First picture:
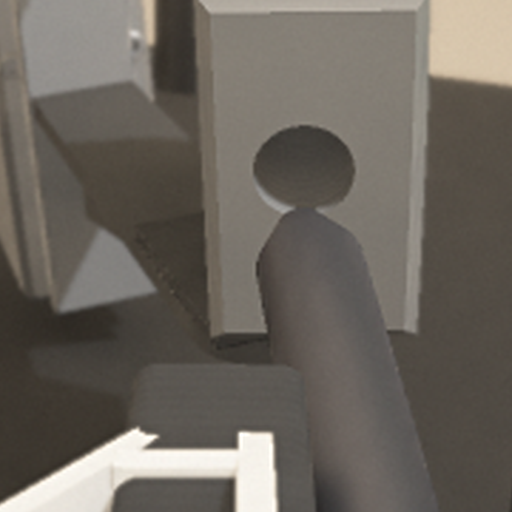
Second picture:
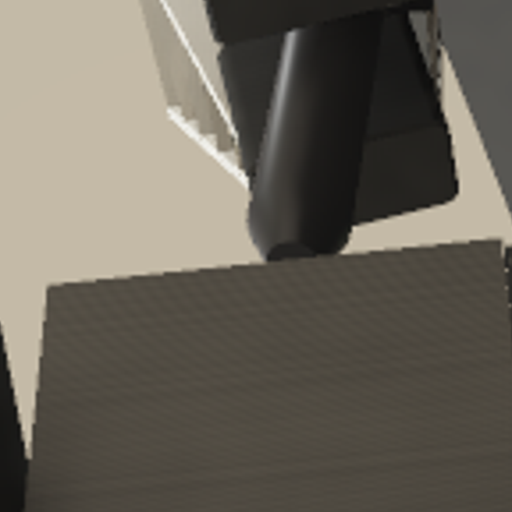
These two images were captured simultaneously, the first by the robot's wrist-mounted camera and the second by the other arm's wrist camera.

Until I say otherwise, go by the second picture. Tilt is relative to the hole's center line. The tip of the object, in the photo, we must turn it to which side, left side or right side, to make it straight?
right

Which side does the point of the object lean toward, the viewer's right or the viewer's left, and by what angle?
The viewer's left, 6°

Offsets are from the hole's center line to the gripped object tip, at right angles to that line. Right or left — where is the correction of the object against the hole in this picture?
Left

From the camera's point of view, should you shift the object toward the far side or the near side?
The far side

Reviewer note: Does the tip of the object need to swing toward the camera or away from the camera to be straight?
The tip needs to swing 6° away from the camera.

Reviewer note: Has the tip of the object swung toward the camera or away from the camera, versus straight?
The tip has swung 6° toward the camera.
